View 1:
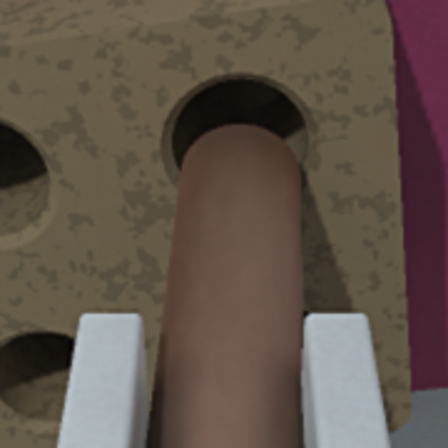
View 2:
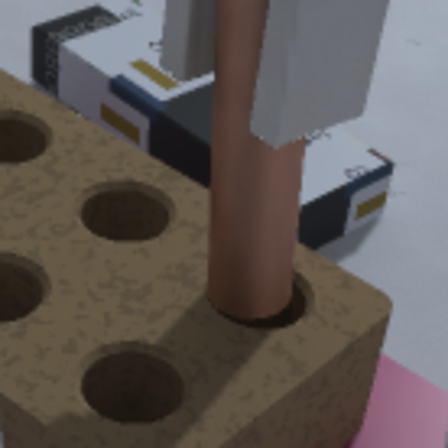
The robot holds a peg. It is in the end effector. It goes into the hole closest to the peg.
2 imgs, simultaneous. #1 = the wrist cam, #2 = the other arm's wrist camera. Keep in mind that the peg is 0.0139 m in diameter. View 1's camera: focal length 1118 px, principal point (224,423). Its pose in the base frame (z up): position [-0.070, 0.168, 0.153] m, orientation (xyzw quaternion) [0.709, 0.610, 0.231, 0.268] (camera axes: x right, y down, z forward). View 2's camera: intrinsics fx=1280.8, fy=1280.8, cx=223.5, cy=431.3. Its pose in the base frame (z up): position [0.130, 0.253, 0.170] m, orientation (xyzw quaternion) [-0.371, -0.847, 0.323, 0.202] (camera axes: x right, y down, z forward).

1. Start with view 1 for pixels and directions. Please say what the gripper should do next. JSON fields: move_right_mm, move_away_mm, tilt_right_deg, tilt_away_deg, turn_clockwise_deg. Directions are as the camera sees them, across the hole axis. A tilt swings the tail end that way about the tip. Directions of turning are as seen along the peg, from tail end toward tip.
{"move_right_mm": 0.0, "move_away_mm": -2.8, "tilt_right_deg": 3, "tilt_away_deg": -3, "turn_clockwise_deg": 0}
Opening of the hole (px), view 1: (240,149)
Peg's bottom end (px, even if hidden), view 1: (240,173)
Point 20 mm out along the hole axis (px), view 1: (242,243)
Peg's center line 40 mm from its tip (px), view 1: (227,409)
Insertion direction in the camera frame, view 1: [0.00, -0.66, 0.75]
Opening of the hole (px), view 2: (260,293)
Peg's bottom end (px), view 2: (248,297)
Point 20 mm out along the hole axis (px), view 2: (276,193)
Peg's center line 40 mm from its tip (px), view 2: (262,79)
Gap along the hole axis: 0.5 mm
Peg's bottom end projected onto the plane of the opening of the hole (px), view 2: (248,299)
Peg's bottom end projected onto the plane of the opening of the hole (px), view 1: (240,170)
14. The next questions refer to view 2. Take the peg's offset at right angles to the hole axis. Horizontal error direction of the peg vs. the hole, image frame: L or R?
L
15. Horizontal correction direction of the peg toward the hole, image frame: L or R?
R
